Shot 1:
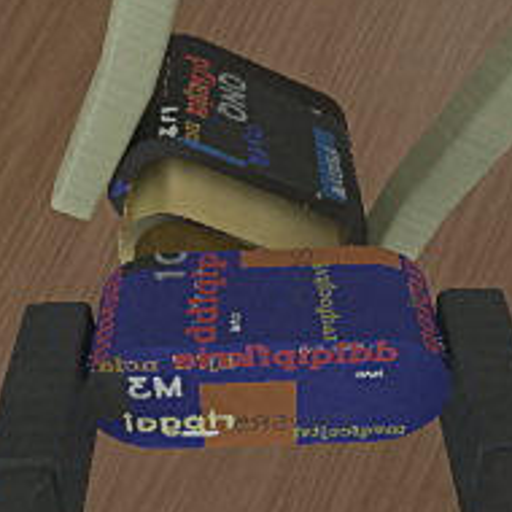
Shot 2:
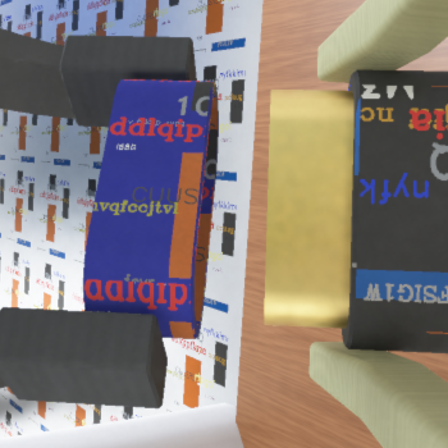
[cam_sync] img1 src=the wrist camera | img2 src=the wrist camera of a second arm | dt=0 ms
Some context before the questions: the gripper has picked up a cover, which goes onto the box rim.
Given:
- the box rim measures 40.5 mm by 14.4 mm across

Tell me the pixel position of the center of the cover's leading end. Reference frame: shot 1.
[264, 299]

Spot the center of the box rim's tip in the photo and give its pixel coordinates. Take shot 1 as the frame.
[242, 277]

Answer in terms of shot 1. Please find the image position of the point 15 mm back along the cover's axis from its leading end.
[267, 389]

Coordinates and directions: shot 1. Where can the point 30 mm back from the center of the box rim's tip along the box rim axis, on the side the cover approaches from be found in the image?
[245, 452]

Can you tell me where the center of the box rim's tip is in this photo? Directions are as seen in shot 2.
[267, 206]

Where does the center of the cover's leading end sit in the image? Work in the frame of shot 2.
[207, 203]

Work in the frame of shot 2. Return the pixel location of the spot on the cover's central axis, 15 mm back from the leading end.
[118, 200]

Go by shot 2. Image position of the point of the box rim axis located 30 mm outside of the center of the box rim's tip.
[97, 202]

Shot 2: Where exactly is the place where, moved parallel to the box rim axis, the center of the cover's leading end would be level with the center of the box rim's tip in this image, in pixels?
[267, 205]

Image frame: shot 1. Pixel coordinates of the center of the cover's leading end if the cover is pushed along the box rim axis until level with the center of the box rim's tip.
[262, 250]

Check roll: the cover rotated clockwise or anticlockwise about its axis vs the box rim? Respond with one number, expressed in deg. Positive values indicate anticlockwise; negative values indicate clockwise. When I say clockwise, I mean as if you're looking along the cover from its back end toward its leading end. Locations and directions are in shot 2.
29.8

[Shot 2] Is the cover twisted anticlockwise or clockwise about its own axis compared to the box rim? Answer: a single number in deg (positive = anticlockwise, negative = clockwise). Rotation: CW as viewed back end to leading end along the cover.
29.8

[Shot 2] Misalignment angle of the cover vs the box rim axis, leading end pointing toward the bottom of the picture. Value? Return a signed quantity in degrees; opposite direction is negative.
0.6

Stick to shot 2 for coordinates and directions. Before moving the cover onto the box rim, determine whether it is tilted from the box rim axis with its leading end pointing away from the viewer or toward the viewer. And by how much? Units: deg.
Toward, 0.5°

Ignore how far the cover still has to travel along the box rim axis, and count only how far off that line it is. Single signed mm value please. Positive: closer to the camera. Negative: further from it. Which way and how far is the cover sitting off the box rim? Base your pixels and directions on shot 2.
6.3

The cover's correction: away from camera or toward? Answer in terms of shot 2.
Away from the camera.
